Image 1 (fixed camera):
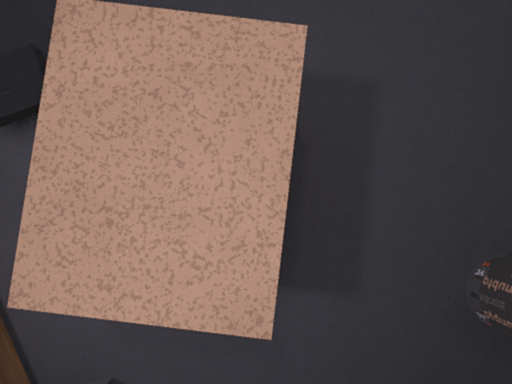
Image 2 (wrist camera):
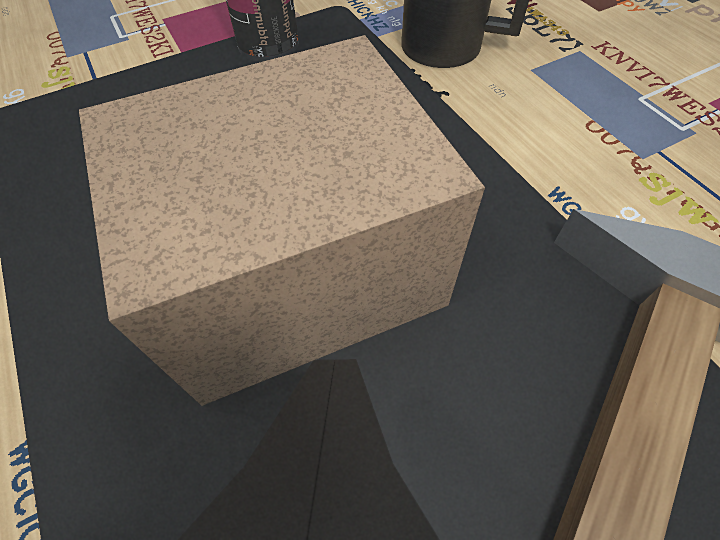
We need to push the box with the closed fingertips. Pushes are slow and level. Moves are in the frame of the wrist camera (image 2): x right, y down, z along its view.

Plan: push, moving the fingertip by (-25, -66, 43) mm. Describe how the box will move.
It slides along with almost no turn.
